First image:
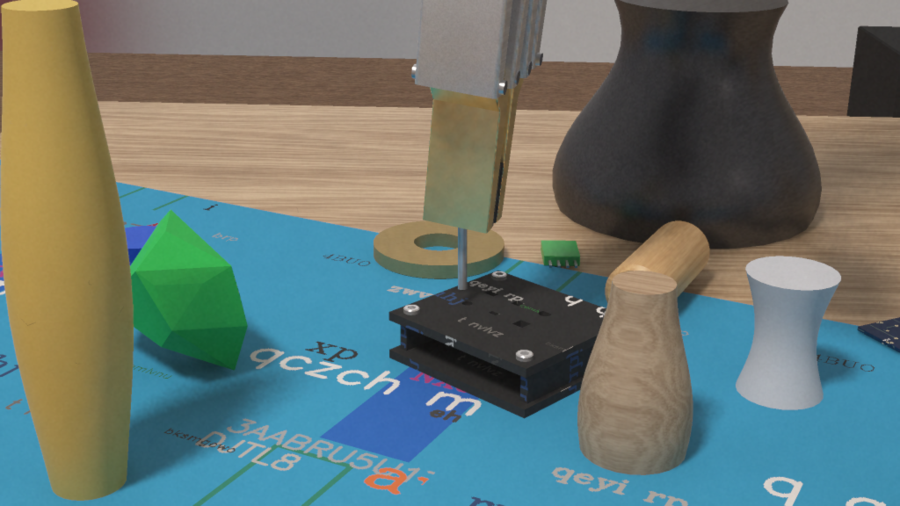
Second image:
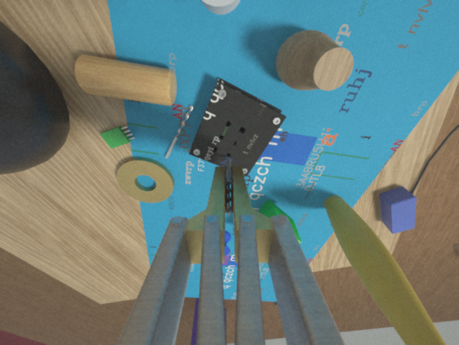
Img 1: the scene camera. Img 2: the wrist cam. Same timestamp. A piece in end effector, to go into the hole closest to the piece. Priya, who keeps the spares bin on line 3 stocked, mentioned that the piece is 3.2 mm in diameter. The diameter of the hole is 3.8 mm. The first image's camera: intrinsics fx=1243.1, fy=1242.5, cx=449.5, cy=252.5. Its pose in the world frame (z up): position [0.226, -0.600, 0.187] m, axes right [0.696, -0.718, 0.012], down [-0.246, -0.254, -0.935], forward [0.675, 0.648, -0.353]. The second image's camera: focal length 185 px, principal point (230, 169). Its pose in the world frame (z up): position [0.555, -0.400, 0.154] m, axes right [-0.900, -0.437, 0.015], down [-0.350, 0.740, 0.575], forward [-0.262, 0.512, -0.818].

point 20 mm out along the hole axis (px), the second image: (228, 168)
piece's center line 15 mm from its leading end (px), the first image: (462, 248)
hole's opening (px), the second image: (228, 155)
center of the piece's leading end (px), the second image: (228, 160)
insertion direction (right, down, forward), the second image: [-0.01, -0.57, 0.82]
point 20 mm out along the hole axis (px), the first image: (468, 249)
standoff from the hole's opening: 5.0 mm
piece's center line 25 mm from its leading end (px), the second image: (228, 179)
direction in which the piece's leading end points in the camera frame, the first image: [0.00, 0.94, 0.34]
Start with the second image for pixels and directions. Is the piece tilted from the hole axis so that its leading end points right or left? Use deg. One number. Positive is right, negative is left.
0
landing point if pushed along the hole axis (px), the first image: (462, 302)
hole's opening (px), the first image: (467, 302)
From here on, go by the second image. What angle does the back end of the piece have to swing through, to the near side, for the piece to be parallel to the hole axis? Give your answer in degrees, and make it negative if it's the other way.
1
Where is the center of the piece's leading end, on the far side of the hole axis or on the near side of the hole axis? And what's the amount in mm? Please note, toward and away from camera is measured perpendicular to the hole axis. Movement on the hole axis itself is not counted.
1.9 mm to the far side
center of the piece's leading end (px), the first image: (462, 289)
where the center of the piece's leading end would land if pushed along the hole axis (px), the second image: (228, 157)
